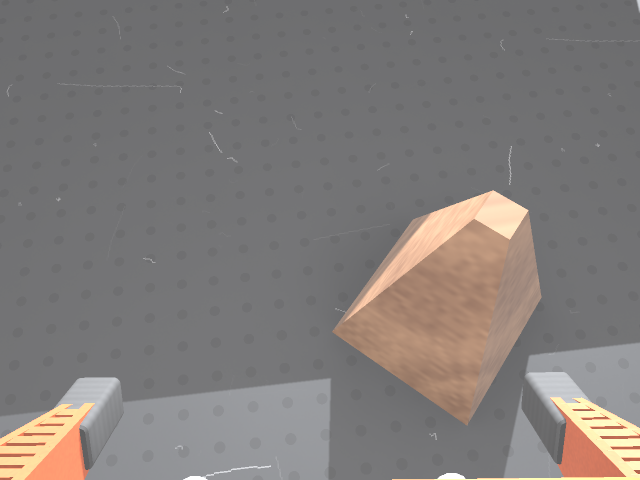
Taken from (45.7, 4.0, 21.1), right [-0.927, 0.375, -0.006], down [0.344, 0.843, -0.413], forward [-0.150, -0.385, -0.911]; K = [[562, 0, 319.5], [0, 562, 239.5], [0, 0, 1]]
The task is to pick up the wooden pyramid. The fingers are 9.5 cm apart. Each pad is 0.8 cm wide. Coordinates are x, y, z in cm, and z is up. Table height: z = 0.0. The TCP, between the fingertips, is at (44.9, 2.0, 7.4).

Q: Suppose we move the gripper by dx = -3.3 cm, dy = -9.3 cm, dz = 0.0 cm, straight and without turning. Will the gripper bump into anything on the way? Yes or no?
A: Yes

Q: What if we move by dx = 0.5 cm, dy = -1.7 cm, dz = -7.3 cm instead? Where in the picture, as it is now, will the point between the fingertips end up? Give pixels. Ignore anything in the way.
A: (292, 387)

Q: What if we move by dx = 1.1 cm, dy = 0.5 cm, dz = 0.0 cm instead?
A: (286, 435)

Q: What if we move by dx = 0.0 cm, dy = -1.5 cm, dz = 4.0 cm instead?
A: (291, 280)

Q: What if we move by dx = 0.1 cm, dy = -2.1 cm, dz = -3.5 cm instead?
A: (293, 348)

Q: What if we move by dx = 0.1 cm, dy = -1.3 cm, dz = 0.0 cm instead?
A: (299, 343)

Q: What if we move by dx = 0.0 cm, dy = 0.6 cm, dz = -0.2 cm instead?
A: (332, 420)

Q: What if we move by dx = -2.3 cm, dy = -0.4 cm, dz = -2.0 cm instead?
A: (392, 359)
